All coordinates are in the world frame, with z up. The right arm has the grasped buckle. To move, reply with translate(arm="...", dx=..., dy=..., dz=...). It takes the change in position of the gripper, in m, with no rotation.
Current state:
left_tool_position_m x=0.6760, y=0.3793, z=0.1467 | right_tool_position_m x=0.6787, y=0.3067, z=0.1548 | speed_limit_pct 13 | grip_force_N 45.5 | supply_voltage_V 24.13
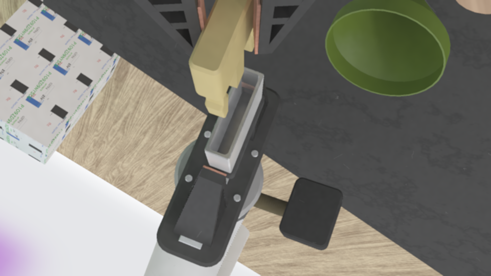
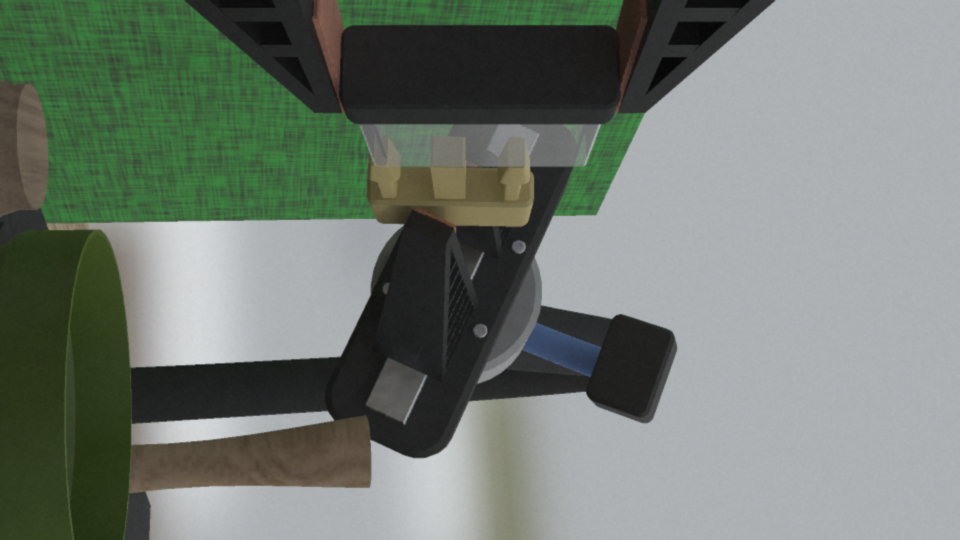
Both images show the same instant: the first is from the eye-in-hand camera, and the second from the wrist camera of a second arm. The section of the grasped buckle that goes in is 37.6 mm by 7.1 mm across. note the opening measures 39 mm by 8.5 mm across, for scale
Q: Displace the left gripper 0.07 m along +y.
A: translate(arm="left", dx=0.0000, dy=0.0700, dz=0.0000)
